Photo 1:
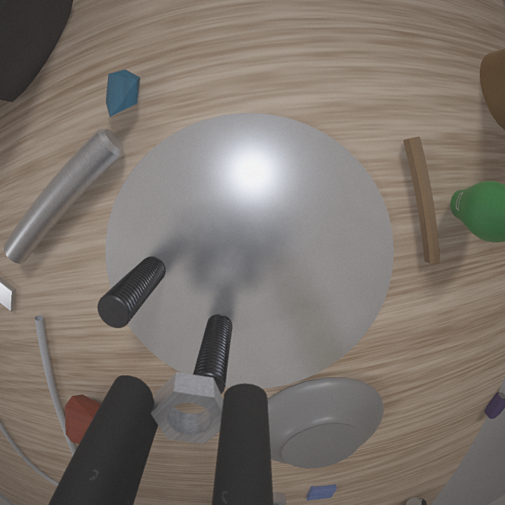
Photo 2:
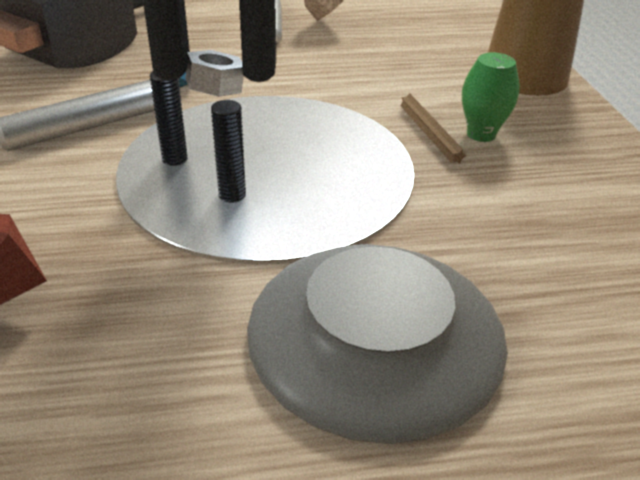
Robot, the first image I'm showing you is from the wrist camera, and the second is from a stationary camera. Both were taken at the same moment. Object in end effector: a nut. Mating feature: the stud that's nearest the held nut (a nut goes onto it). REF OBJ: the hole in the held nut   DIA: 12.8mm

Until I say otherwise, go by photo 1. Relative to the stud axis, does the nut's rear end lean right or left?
right
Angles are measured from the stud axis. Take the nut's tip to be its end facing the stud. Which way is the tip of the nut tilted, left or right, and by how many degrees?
Left, 7 degrees
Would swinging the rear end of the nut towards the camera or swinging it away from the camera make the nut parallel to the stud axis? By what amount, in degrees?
away, 10°
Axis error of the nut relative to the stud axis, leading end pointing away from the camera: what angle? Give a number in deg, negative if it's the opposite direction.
10
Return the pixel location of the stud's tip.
[207, 386]
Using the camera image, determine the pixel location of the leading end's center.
[190, 398]
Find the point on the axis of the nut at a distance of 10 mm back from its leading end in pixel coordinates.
[189, 419]
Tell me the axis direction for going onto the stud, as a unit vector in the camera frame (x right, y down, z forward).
[0.00, -0.28, 0.96]
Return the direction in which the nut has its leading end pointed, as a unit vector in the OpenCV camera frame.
[-0.16, -0.15, 0.98]
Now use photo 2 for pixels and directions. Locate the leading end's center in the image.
[213, 86]
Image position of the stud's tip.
[226, 106]
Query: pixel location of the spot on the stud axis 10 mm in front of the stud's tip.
[224, 81]
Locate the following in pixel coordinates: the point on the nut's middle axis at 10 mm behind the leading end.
[216, 59]
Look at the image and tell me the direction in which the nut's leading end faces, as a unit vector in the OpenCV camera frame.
[-0.18, 0.84, 0.51]
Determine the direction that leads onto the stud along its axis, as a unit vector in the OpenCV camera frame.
[-0.03, 0.77, 0.63]
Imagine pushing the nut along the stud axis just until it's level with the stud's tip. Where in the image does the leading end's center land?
[214, 104]
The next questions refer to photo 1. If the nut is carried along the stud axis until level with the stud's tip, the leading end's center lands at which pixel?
[194, 383]
